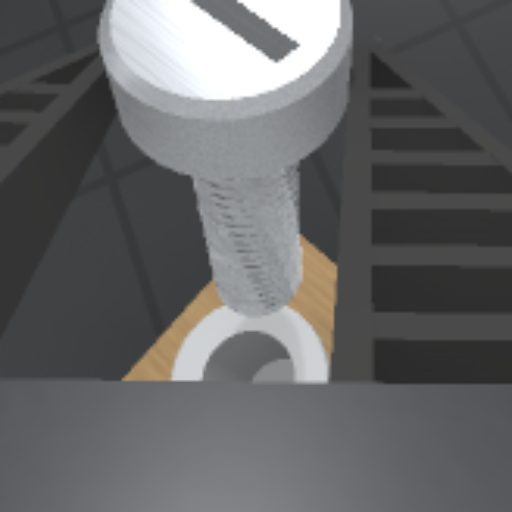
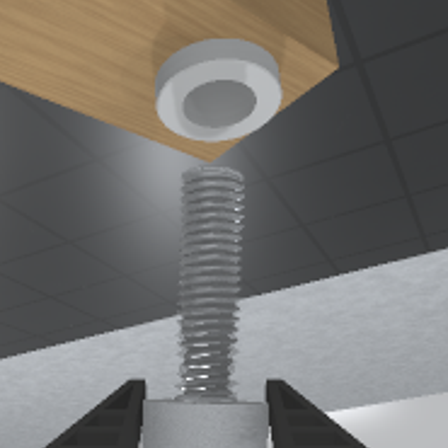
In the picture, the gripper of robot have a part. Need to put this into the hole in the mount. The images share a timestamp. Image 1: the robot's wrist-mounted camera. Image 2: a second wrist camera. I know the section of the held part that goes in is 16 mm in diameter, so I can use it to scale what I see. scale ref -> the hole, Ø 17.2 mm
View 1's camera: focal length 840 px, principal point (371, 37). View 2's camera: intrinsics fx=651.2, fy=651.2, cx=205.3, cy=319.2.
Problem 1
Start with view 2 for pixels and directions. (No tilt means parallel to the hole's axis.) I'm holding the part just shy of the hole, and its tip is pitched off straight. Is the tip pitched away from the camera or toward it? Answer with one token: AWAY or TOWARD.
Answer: TOWARD
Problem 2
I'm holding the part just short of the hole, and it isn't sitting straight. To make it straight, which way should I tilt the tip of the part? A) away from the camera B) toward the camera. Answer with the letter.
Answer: A
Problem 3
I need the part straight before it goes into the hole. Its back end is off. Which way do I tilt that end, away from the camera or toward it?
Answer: Toward the camera.
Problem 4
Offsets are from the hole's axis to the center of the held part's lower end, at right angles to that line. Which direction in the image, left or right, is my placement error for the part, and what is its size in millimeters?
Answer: Left, 3.5 mm
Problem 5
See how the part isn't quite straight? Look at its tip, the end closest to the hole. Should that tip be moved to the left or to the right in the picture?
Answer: Left
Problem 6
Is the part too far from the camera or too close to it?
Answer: Too far from the camera, by 16.5 mm.
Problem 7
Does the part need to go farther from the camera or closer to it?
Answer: Closer to the camera, by 16.5 mm.
